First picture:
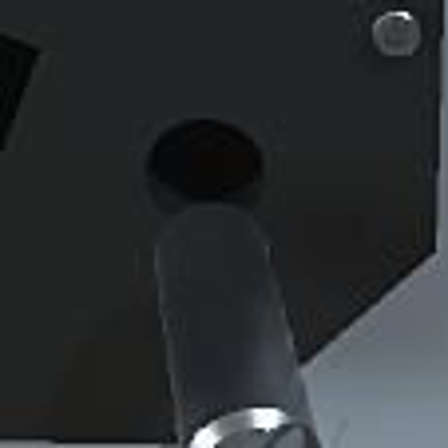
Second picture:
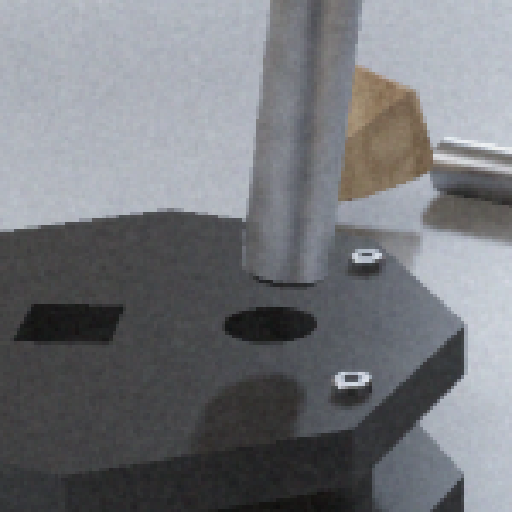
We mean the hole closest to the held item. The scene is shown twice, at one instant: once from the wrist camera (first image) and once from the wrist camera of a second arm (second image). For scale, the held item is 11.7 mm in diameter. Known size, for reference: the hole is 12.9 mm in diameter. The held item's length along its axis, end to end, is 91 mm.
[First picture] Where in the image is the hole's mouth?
[205, 174]

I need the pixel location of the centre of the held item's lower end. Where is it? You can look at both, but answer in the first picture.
[209, 248]

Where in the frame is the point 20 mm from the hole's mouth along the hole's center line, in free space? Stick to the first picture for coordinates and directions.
[194, 262]

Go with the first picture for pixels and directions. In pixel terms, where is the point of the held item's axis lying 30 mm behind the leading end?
[240, 404]

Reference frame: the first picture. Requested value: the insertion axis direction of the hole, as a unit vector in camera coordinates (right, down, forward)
[0.00, -0.34, 0.94]

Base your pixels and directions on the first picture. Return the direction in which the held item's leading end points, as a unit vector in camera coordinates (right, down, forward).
[-0.14, -0.34, 0.93]

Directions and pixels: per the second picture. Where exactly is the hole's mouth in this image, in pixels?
[270, 324]

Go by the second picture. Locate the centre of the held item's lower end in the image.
[284, 276]

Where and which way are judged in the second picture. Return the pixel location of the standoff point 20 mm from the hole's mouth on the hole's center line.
[265, 185]

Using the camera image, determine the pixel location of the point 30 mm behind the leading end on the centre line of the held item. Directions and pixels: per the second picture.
[309, 55]

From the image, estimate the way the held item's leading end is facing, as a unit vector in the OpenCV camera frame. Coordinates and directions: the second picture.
[-0.10, 0.94, 0.33]

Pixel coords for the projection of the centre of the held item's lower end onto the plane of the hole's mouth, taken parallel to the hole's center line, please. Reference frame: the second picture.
[285, 335]

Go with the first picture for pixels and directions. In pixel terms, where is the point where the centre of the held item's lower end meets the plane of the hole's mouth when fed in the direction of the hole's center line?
[213, 212]

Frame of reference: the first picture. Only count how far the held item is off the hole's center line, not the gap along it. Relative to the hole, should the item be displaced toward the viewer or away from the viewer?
Toward the viewer

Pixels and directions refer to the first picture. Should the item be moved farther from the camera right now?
No

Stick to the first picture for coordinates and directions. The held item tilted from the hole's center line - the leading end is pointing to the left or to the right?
left

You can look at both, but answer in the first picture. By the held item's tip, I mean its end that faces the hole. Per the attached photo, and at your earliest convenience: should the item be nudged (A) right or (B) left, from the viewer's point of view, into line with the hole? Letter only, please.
B

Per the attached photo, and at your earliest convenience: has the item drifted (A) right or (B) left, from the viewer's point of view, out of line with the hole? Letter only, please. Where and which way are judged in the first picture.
A
